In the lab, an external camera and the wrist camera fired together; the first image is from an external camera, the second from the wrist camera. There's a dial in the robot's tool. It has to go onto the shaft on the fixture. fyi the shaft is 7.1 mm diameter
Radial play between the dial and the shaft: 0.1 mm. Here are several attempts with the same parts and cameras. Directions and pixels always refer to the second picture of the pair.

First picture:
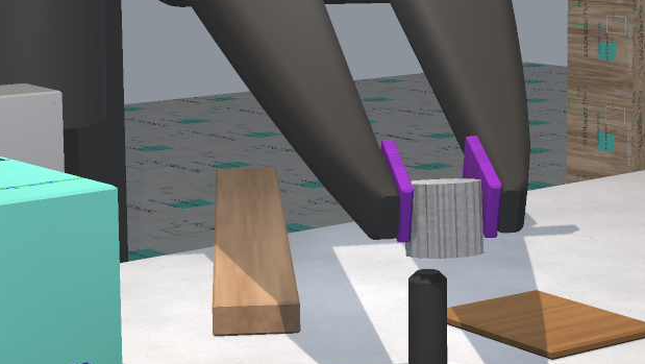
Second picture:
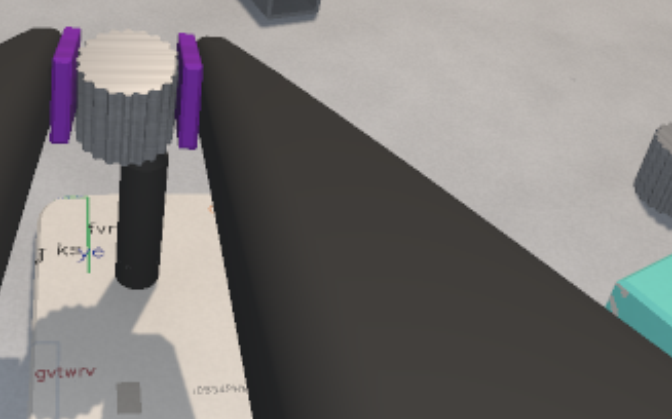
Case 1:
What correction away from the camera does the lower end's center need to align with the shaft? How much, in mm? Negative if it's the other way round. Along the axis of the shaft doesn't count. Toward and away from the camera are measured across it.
0.0
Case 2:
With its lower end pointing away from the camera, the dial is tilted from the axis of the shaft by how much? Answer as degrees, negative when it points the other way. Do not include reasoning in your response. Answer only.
+7
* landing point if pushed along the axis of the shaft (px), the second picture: [123, 147]
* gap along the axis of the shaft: 3.0 mm

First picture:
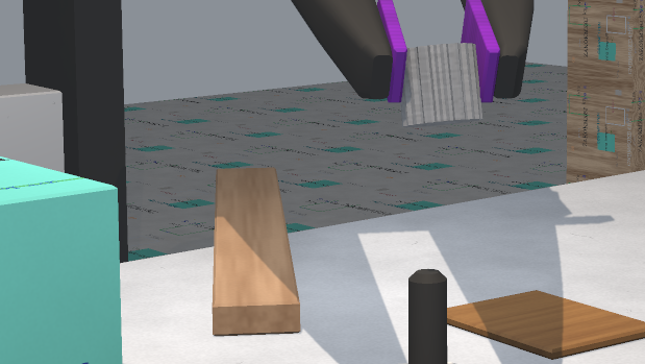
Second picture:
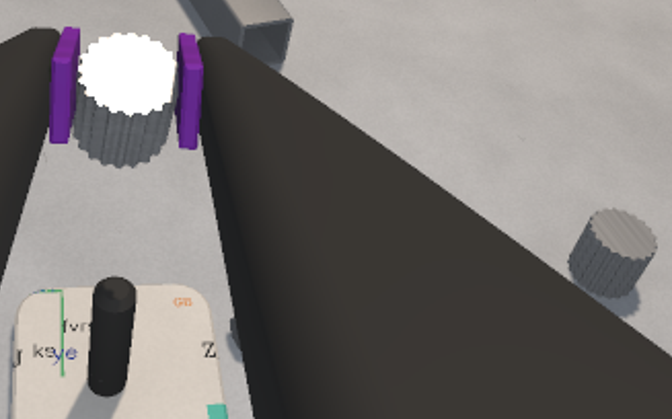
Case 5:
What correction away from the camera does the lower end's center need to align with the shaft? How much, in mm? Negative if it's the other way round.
-7.4
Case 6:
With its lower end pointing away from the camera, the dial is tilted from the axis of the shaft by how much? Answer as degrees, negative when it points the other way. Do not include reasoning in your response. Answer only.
+12
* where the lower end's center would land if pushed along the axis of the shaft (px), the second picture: [109, 251]
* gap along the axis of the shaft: 28.2 mm

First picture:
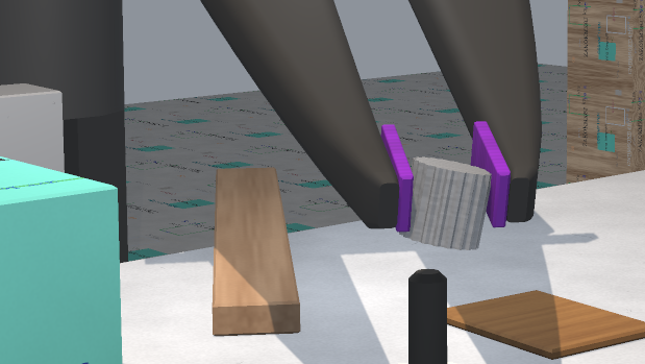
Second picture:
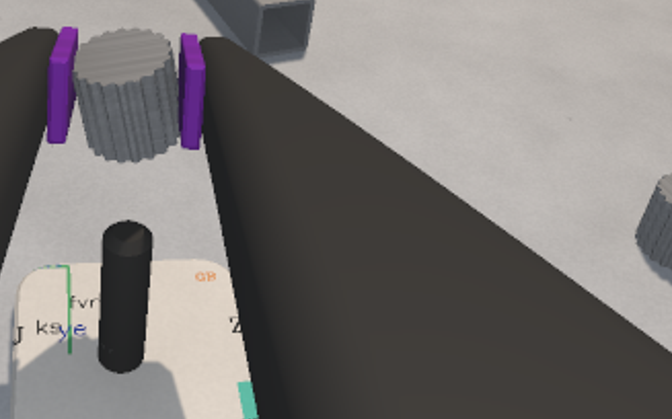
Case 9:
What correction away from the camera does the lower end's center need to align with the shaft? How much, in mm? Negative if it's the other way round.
-11.7
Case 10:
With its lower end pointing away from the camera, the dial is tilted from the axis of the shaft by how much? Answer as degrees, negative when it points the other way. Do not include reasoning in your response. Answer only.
+1
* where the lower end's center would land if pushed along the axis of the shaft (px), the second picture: [133, 176]
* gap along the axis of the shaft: 8.3 mm

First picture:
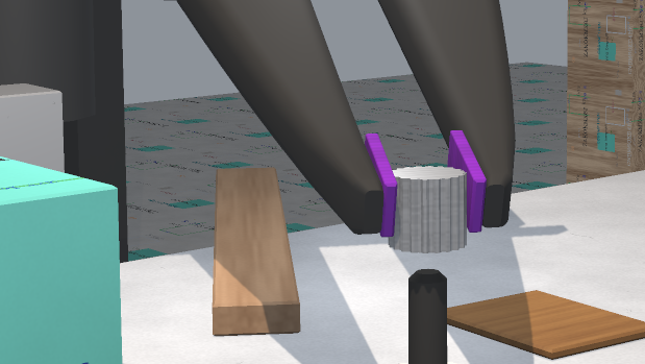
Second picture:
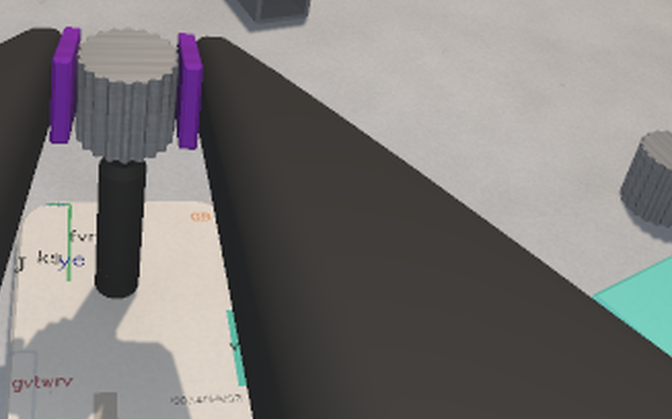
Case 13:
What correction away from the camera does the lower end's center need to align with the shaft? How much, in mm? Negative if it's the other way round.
0.0
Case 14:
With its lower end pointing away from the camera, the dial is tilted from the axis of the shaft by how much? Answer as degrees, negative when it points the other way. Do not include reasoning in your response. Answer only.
0
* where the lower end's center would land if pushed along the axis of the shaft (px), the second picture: [123, 158]
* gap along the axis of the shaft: 4.9 mm

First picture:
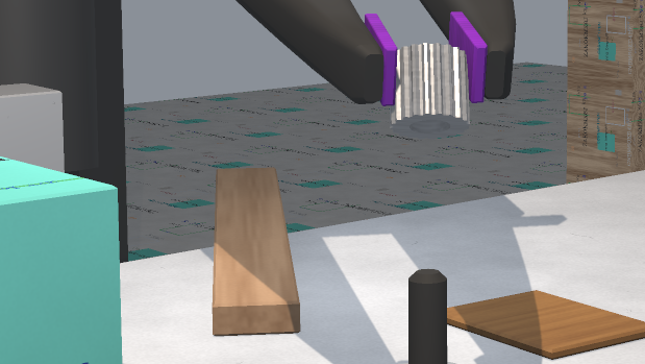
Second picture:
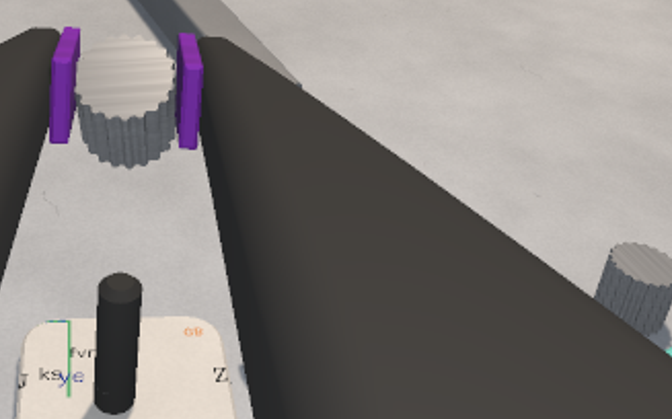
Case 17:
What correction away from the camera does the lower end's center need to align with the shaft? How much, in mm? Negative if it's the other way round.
-2.7
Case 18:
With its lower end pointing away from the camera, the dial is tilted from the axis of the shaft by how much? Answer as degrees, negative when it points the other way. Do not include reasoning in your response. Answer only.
+27
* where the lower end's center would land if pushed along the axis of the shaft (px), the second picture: [121, 270]
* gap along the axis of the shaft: 26.9 mm

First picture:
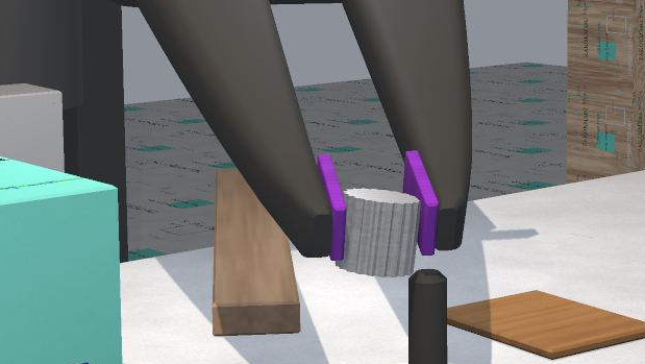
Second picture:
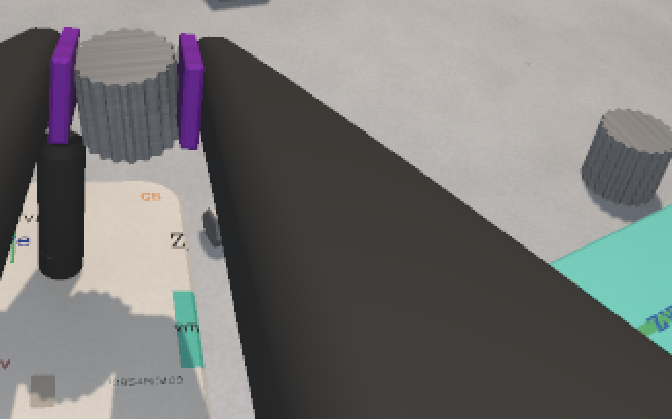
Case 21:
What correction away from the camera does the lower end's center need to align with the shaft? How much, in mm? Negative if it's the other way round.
0.0
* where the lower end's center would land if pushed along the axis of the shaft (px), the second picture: [131, 138]
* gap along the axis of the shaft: 1.2 mm
